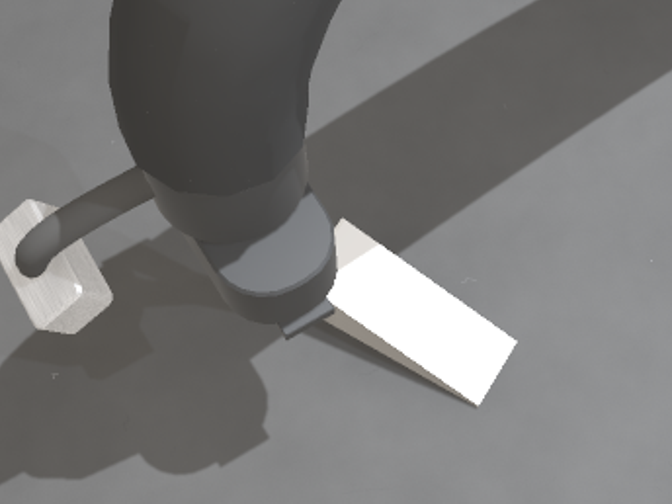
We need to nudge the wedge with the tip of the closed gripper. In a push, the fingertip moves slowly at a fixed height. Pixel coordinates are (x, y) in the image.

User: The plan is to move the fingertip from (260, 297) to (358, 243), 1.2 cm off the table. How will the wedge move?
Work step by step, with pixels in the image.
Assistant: In the image, it goes mostly right.
The center of mass is at (384, 303).
The push's line passes above the center of mass.
Pushing right, above the center of mass, turns it clockwise.
Answer: It slides, and turns clockwise by about 15° (seen from above).
